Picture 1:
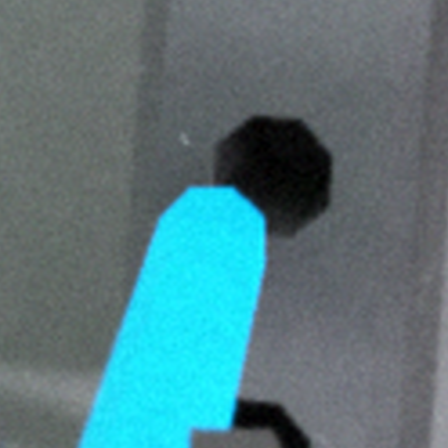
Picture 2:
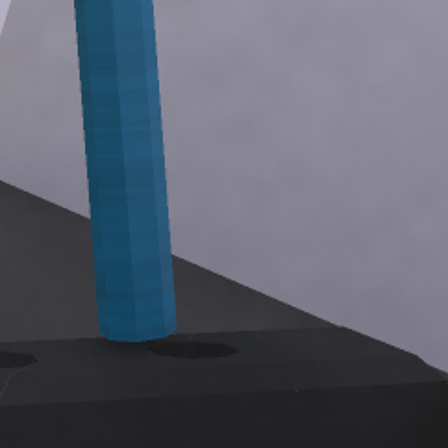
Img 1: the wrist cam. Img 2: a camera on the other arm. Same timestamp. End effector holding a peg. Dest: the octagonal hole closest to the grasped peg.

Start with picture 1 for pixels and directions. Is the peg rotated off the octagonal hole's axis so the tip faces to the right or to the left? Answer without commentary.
left

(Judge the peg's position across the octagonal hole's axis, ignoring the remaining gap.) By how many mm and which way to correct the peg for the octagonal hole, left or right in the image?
3.8 mm right

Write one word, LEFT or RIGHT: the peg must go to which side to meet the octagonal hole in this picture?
RIGHT

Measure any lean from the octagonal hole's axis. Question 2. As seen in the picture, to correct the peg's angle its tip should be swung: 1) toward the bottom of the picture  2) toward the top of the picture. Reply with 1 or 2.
1

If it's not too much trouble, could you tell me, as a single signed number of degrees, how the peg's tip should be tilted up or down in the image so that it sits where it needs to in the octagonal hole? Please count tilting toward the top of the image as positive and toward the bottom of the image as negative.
-6.0°

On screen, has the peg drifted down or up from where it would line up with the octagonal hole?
Down

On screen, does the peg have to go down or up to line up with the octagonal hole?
Up
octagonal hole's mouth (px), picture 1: [272, 176]
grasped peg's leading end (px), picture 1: [212, 238]
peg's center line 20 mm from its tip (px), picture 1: [184, 337]
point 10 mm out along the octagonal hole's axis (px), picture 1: [250, 202]
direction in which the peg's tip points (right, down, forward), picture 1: [0.12, -0.14, 0.98]
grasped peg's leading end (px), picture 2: [138, 330]
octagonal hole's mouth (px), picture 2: [193, 349]
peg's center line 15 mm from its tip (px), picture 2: [126, 175]
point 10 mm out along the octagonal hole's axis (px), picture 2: [192, 241]
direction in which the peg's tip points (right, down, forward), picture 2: [0.08, 1.00, 0.06]
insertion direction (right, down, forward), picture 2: [0.00, 1.00, -0.05]
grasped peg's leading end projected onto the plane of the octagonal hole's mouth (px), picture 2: [138, 344]
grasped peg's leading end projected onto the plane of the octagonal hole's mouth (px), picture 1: [216, 234]

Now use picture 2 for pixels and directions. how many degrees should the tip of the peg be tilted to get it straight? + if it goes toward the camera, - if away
+6.4°

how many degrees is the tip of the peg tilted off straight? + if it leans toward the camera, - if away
-6.4°

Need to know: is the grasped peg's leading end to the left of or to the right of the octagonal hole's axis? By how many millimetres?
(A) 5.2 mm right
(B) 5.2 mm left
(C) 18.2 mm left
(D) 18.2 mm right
B
